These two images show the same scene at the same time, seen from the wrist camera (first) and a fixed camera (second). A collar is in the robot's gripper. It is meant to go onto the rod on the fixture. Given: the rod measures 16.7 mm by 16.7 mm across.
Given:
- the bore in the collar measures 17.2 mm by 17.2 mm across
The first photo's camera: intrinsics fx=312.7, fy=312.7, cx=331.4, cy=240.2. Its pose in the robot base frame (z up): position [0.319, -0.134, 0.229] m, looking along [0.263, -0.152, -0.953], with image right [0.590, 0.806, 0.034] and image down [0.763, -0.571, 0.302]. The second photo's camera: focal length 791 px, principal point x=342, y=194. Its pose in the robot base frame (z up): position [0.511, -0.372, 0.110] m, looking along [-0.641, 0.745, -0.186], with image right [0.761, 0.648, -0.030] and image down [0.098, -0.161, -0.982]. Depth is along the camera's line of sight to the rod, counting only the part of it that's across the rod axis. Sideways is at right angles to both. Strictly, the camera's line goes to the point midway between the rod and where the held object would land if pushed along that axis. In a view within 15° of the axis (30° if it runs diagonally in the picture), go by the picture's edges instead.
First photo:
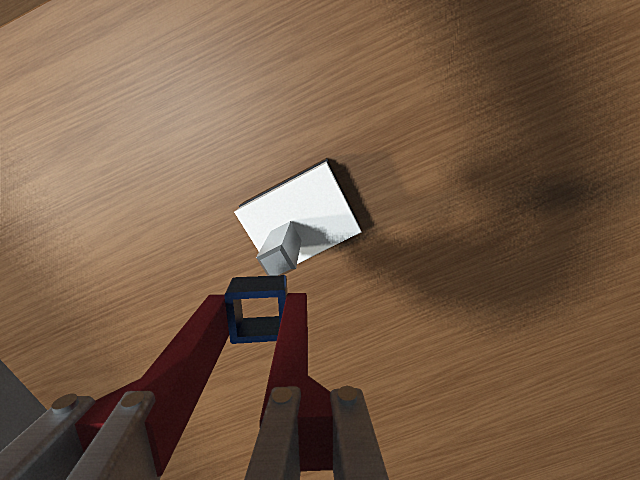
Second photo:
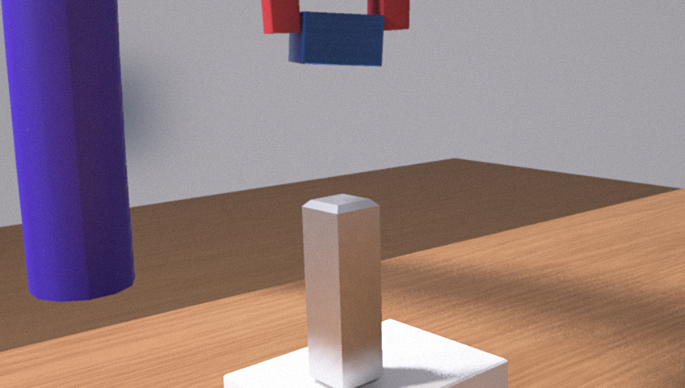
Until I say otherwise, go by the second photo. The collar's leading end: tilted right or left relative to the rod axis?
Left
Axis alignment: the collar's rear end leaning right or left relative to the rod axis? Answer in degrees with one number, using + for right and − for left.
3.9
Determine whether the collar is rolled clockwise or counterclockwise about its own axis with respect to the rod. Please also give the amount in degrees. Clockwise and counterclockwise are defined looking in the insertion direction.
Clockwise, 26.9°
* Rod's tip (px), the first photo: x=275, y=264
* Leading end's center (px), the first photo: x=261, y=299
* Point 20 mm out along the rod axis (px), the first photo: x=270, y=279
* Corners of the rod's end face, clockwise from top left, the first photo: x=260, y=260, x=279, y=250, x=291, y=268, x=271, y=278
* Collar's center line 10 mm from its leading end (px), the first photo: x=258, y=311
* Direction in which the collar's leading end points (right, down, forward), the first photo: [-0.10, -0.32, 0.94]
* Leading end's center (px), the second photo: x=333, y=64
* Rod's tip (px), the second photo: x=340, y=199
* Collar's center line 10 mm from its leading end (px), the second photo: x=334, y=29
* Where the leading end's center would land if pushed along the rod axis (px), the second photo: x=338, y=199
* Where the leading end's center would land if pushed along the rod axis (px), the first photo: x=274, y=265
